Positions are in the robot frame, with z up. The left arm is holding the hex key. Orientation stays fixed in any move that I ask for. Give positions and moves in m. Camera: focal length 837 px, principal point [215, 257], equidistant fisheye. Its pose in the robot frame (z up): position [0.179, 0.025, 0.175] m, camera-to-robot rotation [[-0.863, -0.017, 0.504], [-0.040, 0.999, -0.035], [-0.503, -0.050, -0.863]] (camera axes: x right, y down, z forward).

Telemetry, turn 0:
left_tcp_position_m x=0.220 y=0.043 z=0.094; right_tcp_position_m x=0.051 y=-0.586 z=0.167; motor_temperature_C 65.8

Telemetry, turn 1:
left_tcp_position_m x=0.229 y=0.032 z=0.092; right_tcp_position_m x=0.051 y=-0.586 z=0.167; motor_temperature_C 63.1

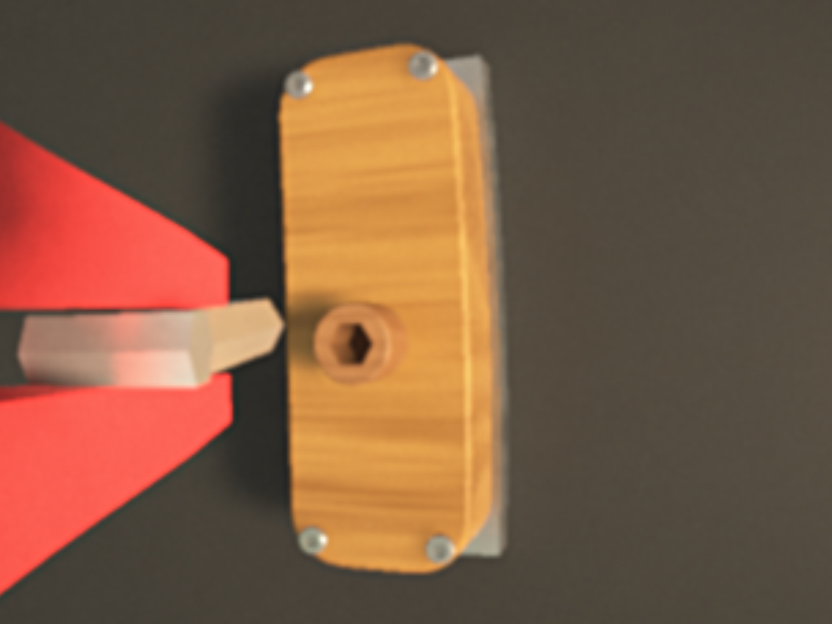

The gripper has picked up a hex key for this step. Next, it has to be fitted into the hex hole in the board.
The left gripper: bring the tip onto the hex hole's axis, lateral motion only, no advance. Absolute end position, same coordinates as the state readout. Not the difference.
x=0.228 y=0.036 z=0.092

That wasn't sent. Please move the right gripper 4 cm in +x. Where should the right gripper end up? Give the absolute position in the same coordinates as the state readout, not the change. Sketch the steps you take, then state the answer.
Now at x=0.051 y=-0.586 z=0.167
Move by x=0.040 y=0.000 z=0.000
x: 0.051 + 0.040 = 0.091
y: -0.586 + 0.000 = -0.586
z: 0.167 + 0.000 = 0.167
Answer: x=0.091 y=-0.586 z=0.167
